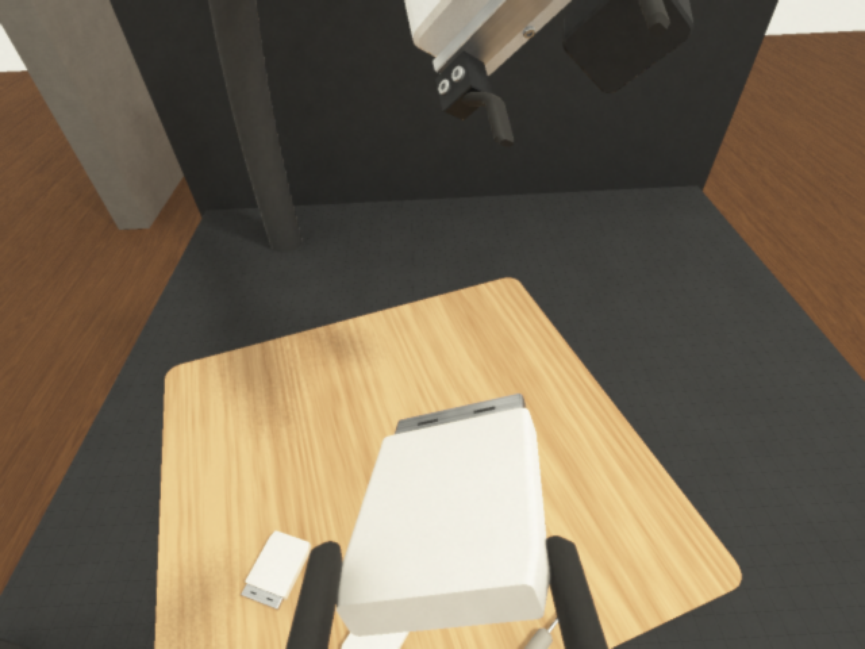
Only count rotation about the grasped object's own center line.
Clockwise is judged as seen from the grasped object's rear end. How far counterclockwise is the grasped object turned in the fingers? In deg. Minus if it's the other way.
18
